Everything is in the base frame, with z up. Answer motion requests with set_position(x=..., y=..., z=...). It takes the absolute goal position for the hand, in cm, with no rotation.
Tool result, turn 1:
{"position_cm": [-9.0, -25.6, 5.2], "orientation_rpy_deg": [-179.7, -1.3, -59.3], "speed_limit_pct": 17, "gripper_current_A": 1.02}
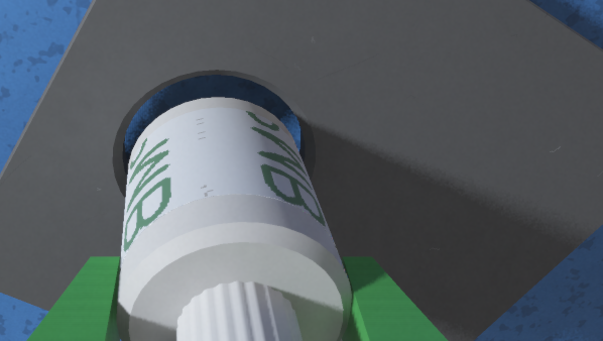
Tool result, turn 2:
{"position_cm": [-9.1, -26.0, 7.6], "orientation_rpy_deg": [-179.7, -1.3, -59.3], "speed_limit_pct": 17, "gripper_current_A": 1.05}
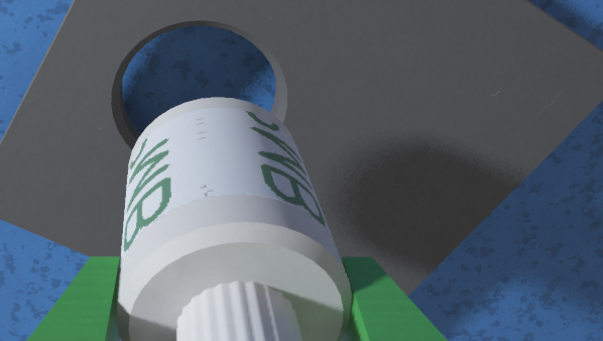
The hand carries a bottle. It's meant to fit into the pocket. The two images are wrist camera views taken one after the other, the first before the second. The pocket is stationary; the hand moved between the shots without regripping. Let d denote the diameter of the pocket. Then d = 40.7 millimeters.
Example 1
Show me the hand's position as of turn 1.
[-9.0, -25.6, 5.2]
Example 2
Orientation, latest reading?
[-179.7, -1.3, -59.3]
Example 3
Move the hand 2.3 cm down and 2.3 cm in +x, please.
set_position(x=-6.8, y=-26.0, z=5.3)
